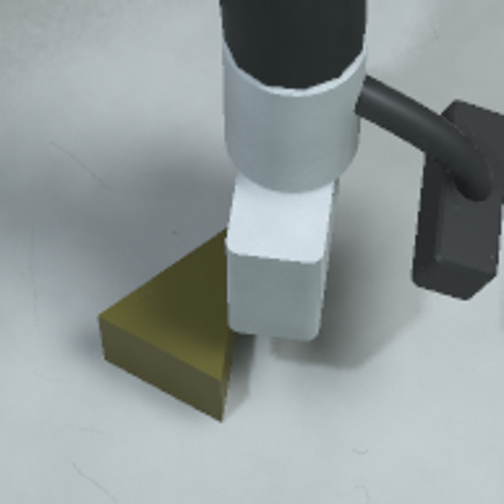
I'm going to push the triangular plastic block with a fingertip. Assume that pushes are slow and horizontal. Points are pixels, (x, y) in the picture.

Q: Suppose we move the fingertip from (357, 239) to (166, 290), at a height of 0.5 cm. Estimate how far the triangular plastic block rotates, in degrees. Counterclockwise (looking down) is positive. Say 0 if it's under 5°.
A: 56
